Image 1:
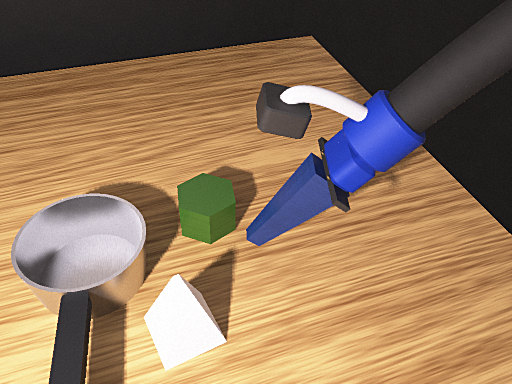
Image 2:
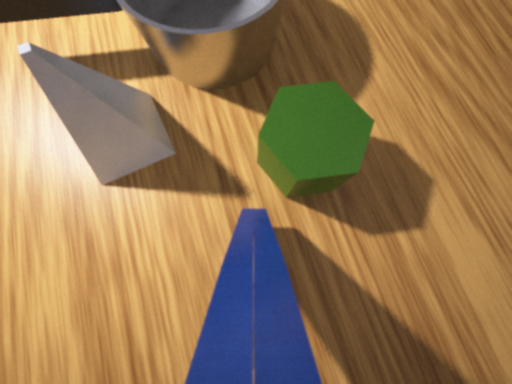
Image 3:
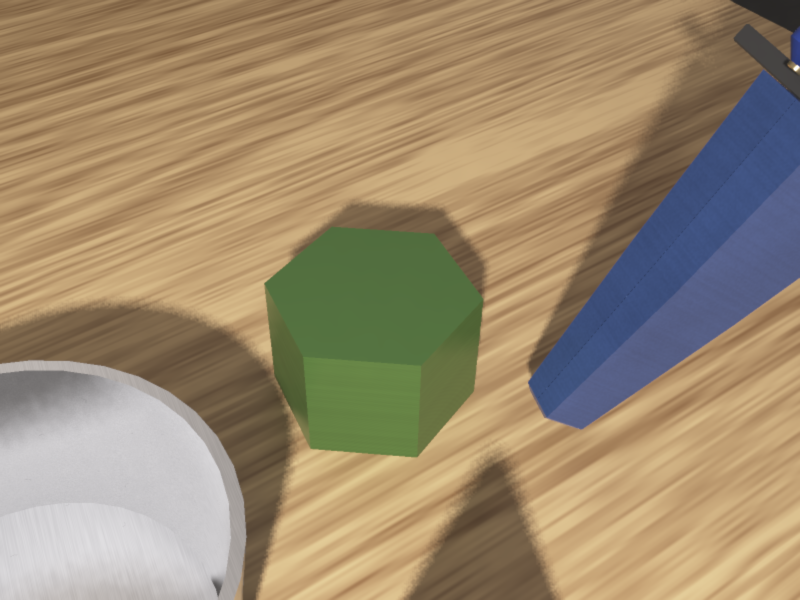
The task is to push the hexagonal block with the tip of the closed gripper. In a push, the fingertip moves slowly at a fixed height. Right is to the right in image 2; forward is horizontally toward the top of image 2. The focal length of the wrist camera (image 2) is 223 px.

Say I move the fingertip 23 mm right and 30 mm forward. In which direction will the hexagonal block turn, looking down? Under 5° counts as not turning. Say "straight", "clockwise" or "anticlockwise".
straight

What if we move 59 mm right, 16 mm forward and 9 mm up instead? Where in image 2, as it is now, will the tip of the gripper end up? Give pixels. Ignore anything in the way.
(346, 191)

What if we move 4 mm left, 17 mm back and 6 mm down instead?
(248, 244)
